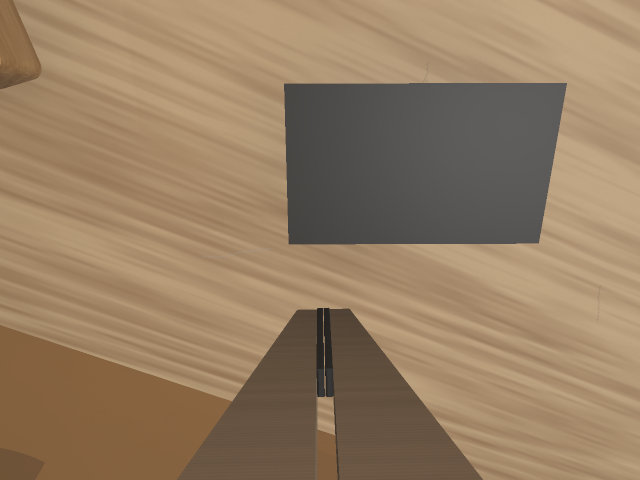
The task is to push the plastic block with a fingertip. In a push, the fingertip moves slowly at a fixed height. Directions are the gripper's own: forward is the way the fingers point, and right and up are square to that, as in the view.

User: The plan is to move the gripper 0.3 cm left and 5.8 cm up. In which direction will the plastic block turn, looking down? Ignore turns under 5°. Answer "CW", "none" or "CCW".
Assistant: CW
